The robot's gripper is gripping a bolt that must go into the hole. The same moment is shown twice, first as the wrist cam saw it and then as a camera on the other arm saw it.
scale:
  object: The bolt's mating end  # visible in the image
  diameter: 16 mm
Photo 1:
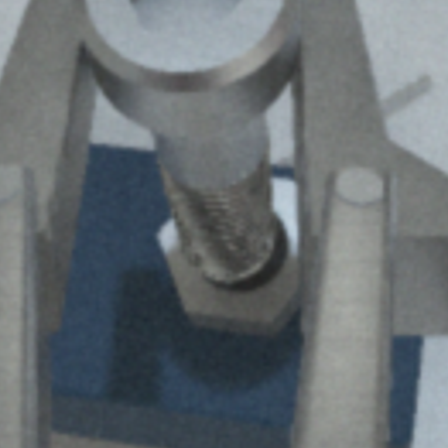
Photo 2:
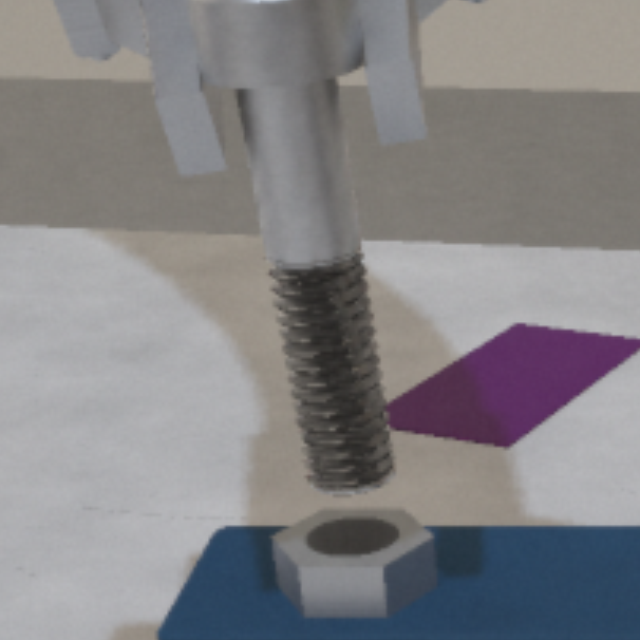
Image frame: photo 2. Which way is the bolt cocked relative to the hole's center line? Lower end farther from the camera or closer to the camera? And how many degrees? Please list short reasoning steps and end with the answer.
If it were straight, the bolt would be seen about 68° from end-on
It's seen about 66° from end-on
Its rear end leans 68 - 66 = 2° closer to the camera, so its lower end points farther from the camera
Final answer: farther, 2 deg

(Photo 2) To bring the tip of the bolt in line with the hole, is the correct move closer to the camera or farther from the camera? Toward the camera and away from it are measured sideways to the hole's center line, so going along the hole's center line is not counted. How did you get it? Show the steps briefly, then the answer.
Photo 2: lower end at (352, 477), hole at (352, 536)
Photo 1: lower end at (227, 235), hole at (240, 244)
Let g be the gap along the axis, d the offset away from photo 2's camera, and s the offset to the right in photo 2
s ≈ 1.1 mm
In photo 2 it looks 10.2 mm out along the axis: 0.91 g + 0.41 d = 10.2
In photo 1 it looks 2.1 mm out along the axis: 0.31 g - 0.91 d + 0.27 s = 2.1
Solving: g = 10.5 mm, d = 1.6 mm
Final answer: closer

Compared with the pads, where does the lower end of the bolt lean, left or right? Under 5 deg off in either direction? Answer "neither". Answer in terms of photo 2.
neither
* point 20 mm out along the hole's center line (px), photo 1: (227, 207)
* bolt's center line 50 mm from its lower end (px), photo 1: (205, 104)
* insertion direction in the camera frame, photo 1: [0.07, 0.45, 0.89]
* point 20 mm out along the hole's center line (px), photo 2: (340, 429)
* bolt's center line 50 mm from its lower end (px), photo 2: (303, 186)
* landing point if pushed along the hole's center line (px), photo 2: (358, 532)
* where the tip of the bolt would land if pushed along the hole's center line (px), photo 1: (234, 254)
